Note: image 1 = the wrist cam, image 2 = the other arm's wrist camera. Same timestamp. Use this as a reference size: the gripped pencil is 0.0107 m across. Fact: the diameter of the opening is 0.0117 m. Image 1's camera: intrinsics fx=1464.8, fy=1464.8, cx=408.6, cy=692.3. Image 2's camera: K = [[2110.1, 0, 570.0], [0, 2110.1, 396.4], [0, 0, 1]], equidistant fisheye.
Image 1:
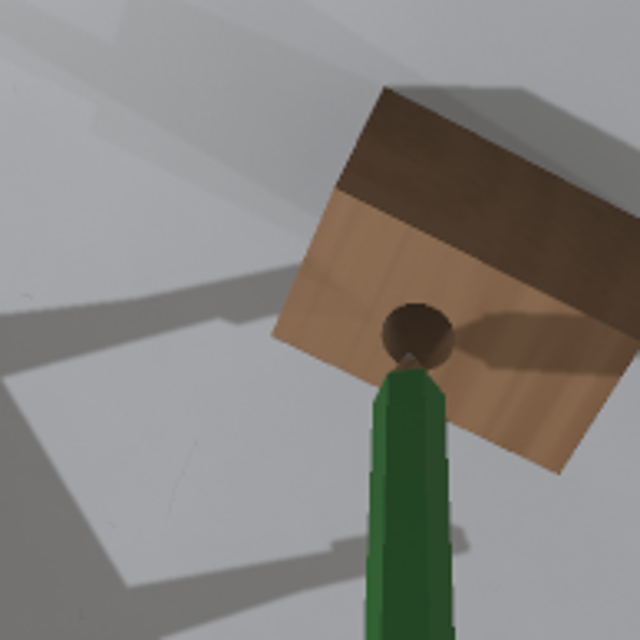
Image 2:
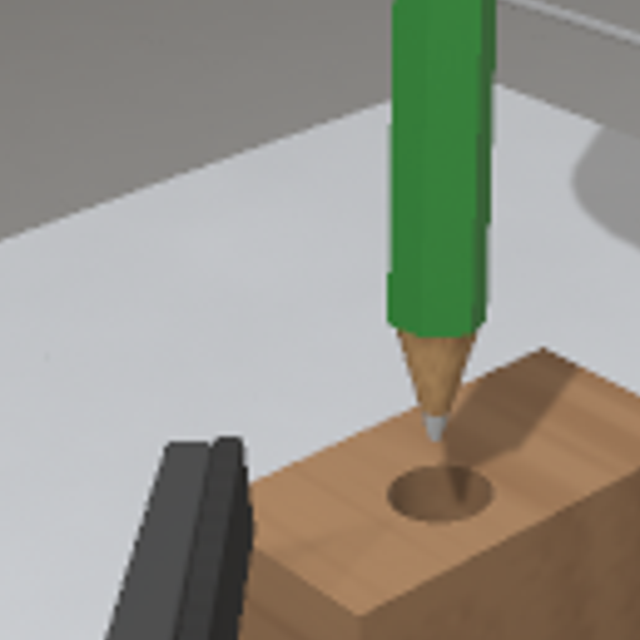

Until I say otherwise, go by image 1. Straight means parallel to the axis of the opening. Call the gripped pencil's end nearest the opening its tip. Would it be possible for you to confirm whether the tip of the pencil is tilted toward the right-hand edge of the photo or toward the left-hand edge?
It is tilted toward the left-hand edge.

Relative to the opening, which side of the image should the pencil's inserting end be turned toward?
Right

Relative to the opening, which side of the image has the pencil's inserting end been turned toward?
Left

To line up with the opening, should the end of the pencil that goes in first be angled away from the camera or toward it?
toward
